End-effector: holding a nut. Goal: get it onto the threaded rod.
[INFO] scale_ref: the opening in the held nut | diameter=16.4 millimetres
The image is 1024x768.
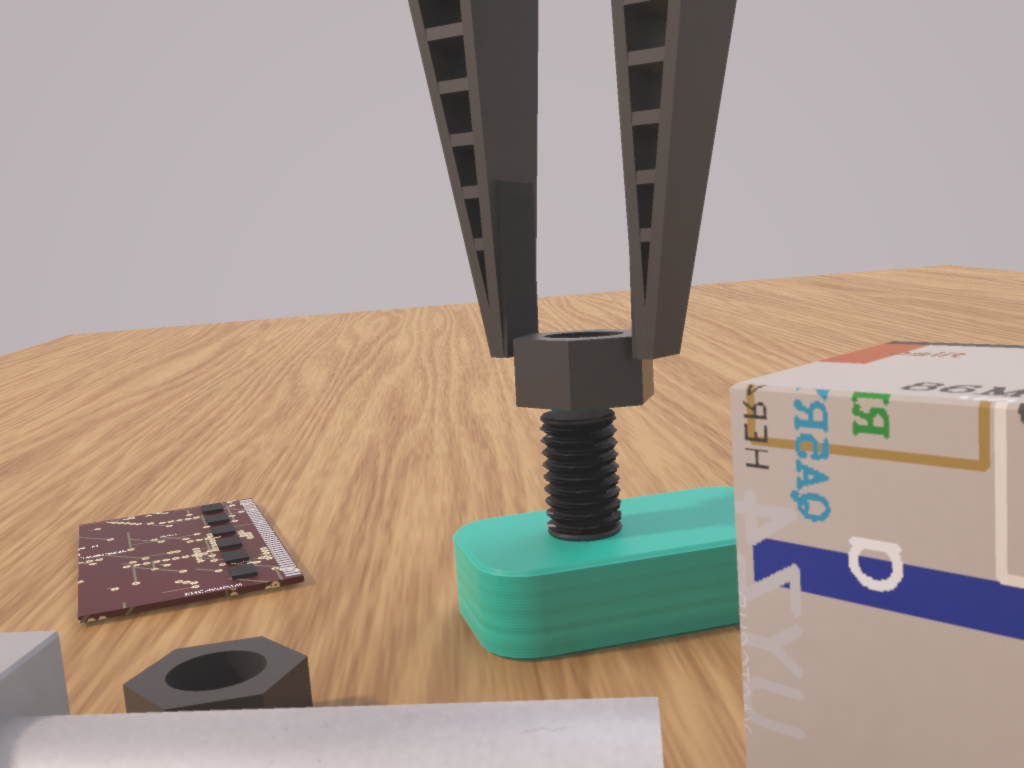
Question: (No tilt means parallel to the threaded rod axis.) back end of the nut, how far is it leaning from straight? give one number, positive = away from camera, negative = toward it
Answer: +2°

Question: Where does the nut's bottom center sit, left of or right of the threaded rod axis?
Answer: Right

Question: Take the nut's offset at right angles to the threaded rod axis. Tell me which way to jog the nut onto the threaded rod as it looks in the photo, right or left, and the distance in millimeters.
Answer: Left, 2.0 millimeters

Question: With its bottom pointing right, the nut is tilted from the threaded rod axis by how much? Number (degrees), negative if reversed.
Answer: -1

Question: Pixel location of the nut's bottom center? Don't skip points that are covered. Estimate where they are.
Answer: (586, 401)

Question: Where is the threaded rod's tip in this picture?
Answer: (577, 412)

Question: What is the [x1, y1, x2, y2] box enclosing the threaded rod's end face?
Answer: [542, 406, 612, 419]

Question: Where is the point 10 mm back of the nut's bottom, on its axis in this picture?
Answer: (584, 352)

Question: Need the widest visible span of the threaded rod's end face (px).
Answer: 71 px

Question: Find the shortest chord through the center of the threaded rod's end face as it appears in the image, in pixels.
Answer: 13 px

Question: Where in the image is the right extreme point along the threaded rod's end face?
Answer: (612, 410)

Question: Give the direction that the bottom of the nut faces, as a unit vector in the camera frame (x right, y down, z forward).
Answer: [0.05, 0.99, 0.11]

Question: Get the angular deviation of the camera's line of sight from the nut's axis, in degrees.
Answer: 82 deg

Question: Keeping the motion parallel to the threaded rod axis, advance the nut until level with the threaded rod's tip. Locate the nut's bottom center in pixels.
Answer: (587, 412)
